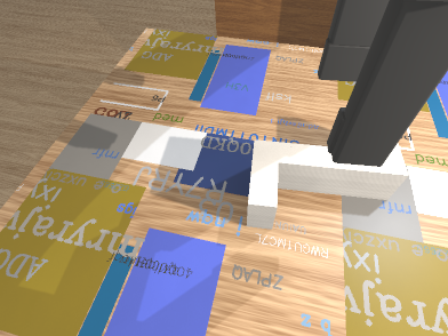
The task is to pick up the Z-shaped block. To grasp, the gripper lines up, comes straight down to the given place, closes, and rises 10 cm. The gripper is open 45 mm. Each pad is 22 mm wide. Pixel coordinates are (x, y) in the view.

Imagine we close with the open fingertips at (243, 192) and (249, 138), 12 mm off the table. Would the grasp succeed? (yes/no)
no
